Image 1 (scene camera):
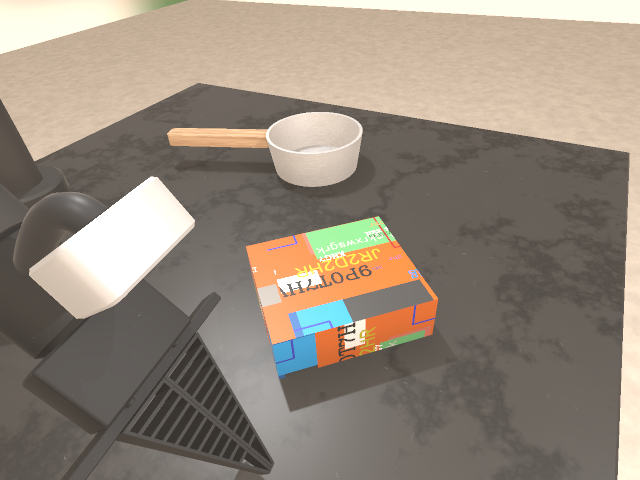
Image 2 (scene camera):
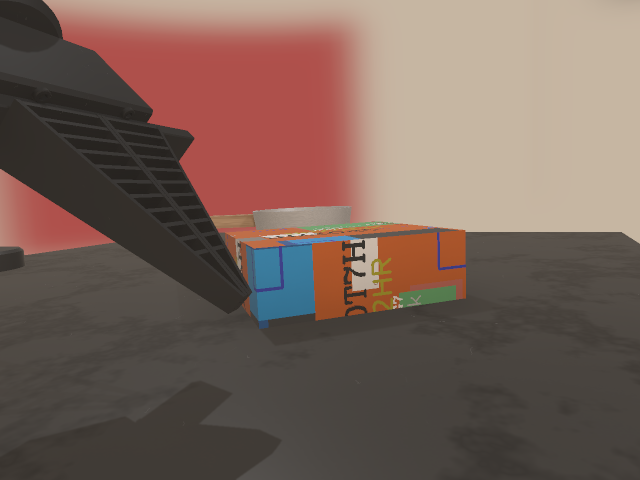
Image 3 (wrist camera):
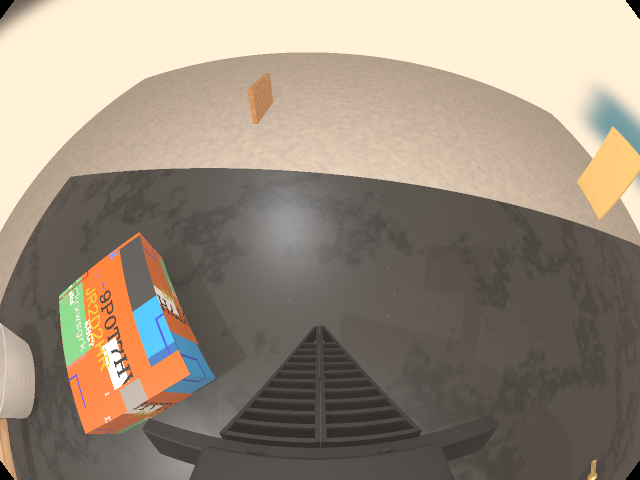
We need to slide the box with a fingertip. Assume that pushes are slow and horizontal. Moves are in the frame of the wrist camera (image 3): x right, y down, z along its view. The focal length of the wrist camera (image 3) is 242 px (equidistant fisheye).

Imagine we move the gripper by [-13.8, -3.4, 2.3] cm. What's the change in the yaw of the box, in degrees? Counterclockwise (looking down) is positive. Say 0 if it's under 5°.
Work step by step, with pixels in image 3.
The push goes from [319, 332] to [138, 261].
In image 3, it goes mostly left.
The center of mass is at [119, 336]. Projected to the push's height, it's at [109, 331].
The push's line passes above the center of mass.
Pushing left, above the center of mass, turns it counterclockwise.
Answer: 21

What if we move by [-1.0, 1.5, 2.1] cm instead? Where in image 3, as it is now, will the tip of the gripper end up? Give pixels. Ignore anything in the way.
[304, 341]

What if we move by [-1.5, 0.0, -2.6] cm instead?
[284, 352]

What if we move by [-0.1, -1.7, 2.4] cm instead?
[317, 293]

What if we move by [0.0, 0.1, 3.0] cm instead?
[319, 317]

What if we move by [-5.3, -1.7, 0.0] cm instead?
[224, 299]
